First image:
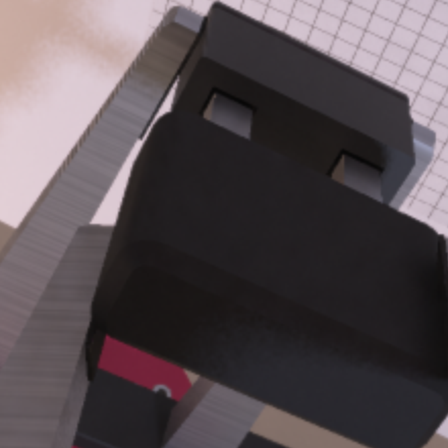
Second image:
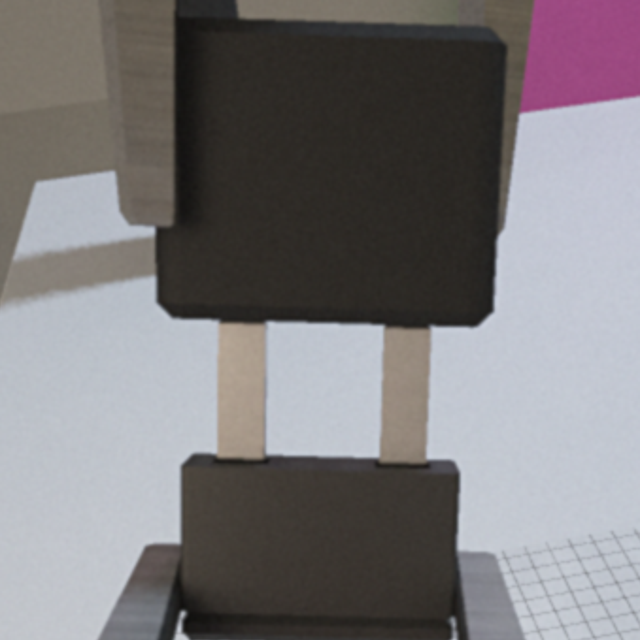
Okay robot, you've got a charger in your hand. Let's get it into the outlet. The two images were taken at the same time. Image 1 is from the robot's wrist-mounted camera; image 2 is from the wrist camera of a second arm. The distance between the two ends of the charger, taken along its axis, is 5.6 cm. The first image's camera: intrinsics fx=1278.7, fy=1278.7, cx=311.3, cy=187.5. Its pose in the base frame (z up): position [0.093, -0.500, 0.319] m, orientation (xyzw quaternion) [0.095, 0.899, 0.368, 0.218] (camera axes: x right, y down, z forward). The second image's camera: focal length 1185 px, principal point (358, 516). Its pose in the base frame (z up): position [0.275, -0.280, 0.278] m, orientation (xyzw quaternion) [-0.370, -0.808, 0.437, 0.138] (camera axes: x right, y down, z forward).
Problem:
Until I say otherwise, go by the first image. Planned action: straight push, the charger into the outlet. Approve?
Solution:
Yes. It's lined up and straight, so slide it straight in.
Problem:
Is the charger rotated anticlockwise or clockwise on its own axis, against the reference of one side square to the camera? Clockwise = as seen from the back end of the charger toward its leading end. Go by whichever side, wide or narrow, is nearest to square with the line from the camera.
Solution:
clockwise
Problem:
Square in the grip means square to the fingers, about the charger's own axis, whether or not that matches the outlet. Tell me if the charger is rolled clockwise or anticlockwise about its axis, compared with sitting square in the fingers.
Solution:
clockwise
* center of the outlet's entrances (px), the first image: (292, 141)
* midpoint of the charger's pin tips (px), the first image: (293, 141)
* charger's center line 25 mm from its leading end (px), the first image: (287, 225)
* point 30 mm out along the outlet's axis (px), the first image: (285, 244)
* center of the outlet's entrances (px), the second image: (322, 462)
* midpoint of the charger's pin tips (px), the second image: (322, 461)
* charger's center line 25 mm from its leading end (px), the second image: (326, 275)
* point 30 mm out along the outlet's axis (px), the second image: (326, 238)
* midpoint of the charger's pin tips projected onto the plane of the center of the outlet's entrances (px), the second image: (322, 462)
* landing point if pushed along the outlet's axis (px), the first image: (293, 140)
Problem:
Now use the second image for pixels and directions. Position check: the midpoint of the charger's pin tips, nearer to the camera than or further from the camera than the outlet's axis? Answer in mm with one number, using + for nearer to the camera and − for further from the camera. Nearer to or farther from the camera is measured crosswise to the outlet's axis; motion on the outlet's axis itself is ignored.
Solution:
0
